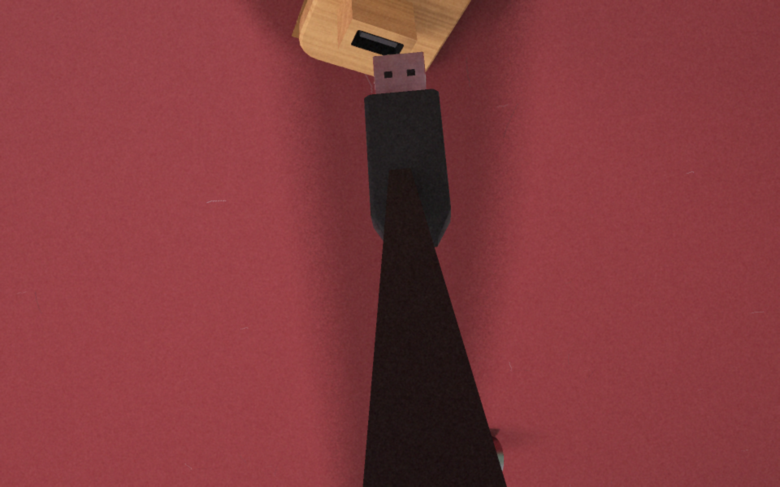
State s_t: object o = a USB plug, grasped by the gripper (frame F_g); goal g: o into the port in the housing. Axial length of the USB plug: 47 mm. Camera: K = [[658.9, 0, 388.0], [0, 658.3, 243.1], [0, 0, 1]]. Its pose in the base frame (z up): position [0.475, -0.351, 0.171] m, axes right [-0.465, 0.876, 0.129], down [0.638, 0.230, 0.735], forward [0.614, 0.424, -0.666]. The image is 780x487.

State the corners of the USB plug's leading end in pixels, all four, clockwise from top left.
[372, 55], [423, 50], [423, 62], [374, 67]
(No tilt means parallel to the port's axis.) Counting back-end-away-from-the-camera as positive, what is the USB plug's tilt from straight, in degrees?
12 degrees
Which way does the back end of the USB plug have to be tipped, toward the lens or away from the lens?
Toward the lens
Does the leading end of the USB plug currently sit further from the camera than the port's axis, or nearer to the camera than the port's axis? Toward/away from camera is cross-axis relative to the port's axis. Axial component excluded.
Nearer
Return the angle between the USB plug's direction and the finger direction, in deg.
19°
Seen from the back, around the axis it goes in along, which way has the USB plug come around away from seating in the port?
Counterclockwise
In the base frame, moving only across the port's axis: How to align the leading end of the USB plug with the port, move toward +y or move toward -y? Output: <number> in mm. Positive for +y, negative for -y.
-3.0
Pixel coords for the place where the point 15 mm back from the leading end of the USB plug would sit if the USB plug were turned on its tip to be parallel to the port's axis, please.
[403, 104]
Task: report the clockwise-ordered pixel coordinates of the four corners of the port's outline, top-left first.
[357, 29], [404, 44], [396, 59], [350, 45]
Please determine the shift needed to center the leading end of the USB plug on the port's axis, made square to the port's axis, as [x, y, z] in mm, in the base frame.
[4.1, -3.0, -0.6]
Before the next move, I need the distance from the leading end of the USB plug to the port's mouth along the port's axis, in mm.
8.0 mm
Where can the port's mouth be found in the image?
[377, 44]
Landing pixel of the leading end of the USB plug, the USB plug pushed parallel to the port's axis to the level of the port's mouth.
[396, 36]
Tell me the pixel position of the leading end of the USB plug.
[398, 59]
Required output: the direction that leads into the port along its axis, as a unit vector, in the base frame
[-0.16, -0.01, -0.99]
